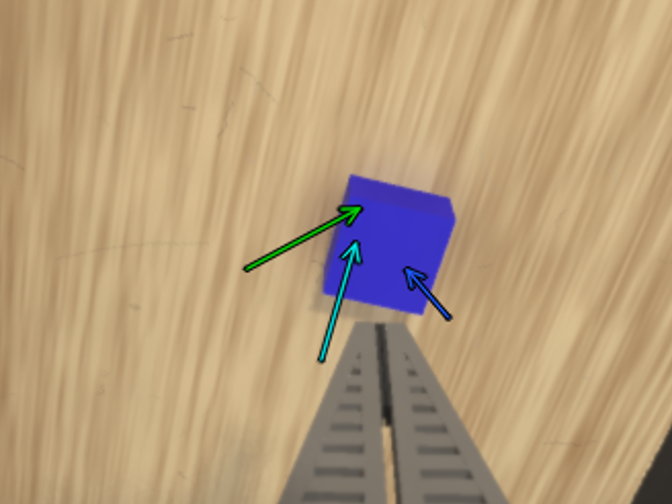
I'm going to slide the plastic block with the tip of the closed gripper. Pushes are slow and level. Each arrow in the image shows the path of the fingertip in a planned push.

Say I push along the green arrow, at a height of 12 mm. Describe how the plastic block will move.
It slides, and turns clockwise by about 25° (seen from above).

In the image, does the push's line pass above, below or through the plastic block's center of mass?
Above it

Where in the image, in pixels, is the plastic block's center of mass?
(386, 245)

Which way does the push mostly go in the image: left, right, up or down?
right

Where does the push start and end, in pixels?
From (246, 269) to (359, 208)
